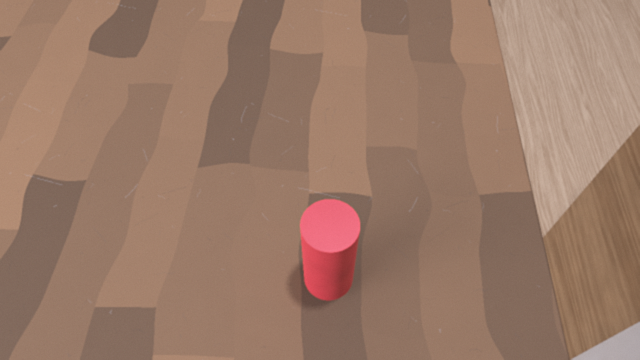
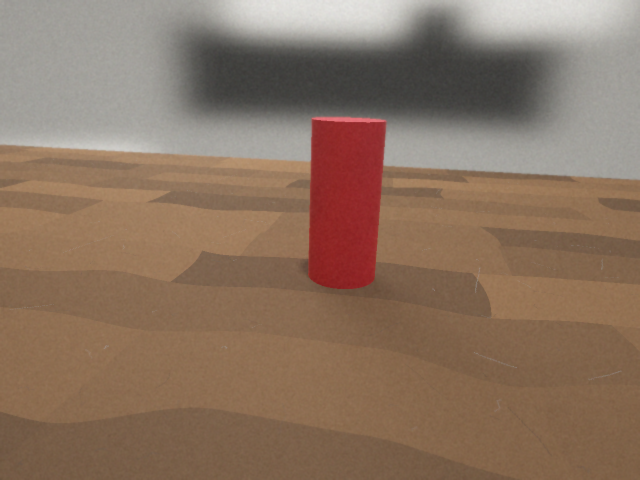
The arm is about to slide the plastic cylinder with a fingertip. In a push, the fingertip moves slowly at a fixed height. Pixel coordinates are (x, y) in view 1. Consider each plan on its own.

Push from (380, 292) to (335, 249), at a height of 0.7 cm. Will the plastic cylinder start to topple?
No

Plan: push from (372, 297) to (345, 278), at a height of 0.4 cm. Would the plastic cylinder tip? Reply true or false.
false

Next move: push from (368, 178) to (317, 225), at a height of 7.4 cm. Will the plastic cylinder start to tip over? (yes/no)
yes
